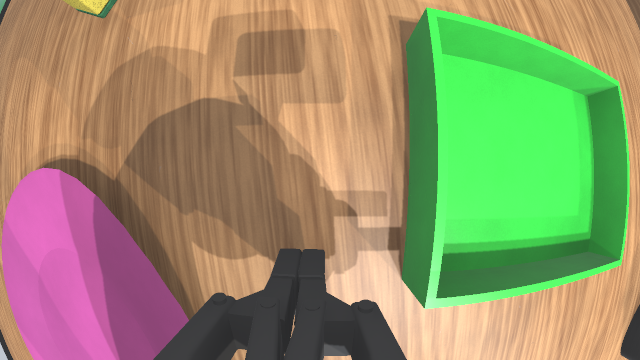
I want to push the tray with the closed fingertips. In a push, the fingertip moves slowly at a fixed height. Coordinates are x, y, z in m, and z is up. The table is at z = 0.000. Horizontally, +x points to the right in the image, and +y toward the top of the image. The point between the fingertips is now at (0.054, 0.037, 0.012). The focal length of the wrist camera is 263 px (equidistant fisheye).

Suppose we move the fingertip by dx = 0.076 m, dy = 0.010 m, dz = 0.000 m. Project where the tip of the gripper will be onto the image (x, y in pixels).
(468, 239)

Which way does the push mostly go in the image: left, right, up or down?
right

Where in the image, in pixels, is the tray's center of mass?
(540, 164)

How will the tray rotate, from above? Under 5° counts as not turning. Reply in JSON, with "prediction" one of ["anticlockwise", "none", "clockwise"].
{"prediction": "anticlockwise"}
